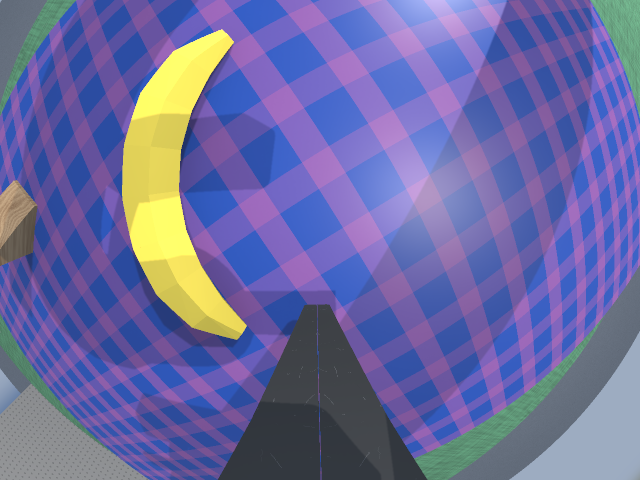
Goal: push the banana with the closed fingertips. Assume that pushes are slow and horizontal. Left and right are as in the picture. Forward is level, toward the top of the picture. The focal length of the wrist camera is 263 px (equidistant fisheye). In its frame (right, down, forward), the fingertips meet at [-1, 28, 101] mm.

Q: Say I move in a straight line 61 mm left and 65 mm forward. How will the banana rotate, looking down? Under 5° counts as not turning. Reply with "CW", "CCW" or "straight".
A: CCW

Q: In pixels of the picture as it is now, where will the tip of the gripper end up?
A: [159, 147]

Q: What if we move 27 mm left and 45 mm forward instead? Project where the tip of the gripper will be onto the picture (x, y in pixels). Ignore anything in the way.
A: [239, 195]
